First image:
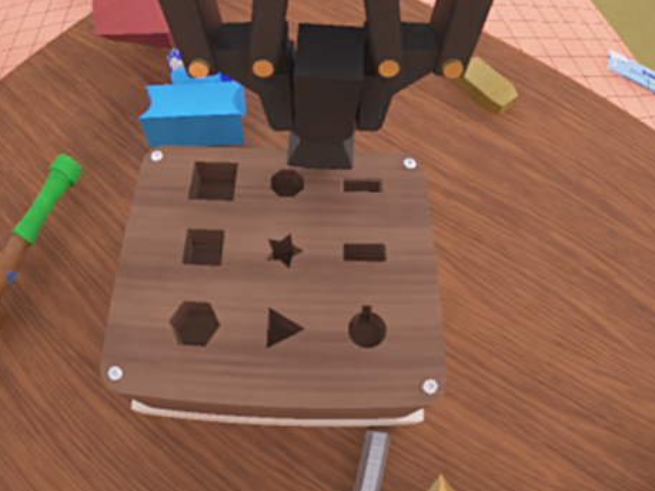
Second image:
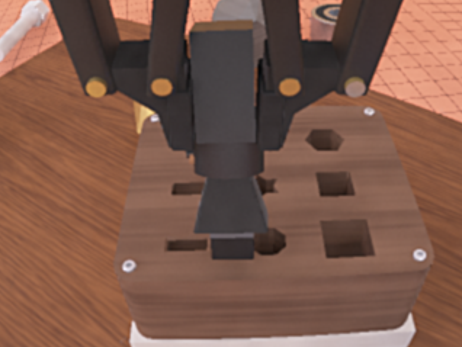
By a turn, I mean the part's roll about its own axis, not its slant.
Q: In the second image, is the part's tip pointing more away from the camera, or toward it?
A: away
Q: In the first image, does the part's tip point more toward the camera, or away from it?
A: away
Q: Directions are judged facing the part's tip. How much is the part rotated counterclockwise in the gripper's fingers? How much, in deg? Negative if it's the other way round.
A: 3
